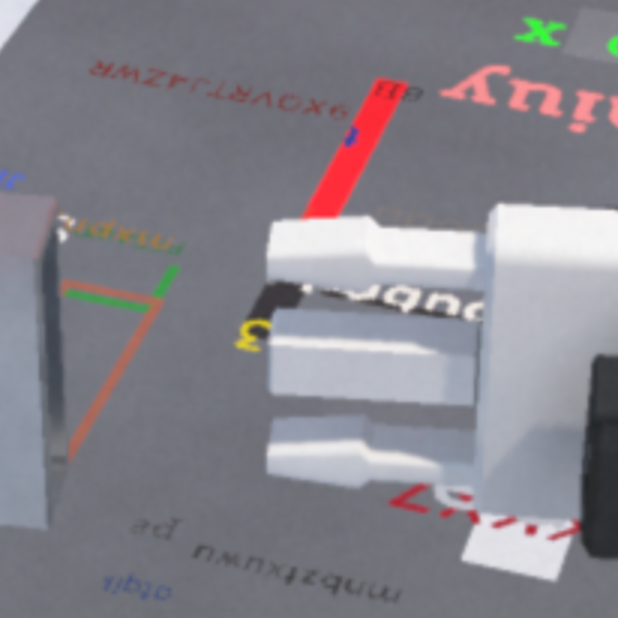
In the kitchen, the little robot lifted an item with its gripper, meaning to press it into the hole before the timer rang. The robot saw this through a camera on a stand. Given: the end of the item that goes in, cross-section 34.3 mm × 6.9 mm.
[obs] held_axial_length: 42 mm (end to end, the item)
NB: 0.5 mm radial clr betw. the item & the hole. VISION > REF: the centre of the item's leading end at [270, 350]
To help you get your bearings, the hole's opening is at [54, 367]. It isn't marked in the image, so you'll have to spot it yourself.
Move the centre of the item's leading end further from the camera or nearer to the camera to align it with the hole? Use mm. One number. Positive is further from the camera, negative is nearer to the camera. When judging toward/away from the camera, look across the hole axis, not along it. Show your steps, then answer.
Leading end at [270, 350], hole at [54, 367]
Gap along the axis ≈ 24.7 mm
Pushed straight in, it lands at [54, 330]
Its miss has a component of 4.0 px nearer to the camera
Scale that way ≈ 1.6 px/mm
Offset = 4.0 / 1.6 = 2.5 mm
So: 2.5

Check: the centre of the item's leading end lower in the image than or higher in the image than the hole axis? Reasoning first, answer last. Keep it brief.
Leading end at [270, 350], hole at [54, 367]
Gap along the axis ≈ 24.7 mm
Pushed straight in, it lands at [54, 330]
Its miss has a component of 37.4 px toward the top of the picture
Scale that way ≈ 8.8 px/mm
Offset = 37.4 / 8.8 = 4.2 mm
So: Higher

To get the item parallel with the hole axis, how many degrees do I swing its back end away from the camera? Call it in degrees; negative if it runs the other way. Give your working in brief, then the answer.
If it were straight, the item would be seen about 84° from end-on
It's seen about 85° from end-on
Its back end leans 85 - 84 = 1° further from the camera, so its leading end points nearer to the camera
So: -1

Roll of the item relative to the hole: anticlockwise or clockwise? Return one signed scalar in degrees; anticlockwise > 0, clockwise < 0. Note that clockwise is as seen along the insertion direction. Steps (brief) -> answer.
Across its leading end, its midline runs from [270, 236] to [270, 457]
Matched to the hole, that would run from [270, 238] to [270, 456]
So it's rolled about 1° clockwise
So: -1
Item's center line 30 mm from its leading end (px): [538, 366]
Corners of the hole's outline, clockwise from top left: [55, 220], [66, 464], [53, 507], [41, 262]
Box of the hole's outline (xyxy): [41, 220, 66, 507]
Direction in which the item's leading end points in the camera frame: [-0.99, -0.06, 0.09]
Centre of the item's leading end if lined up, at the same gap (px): [269, 388]
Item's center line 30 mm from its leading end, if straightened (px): [538, 376]
